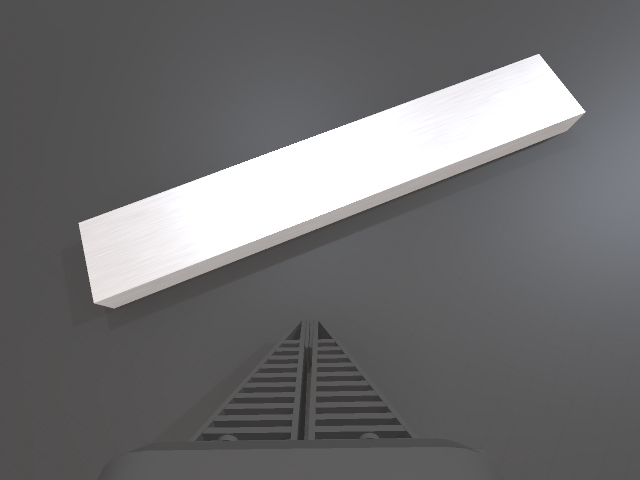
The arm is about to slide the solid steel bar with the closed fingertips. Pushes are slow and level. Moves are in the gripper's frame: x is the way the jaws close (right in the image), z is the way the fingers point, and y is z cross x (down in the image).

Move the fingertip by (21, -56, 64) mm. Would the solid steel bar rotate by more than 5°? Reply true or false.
false

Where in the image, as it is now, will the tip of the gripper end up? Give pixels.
(351, 150)
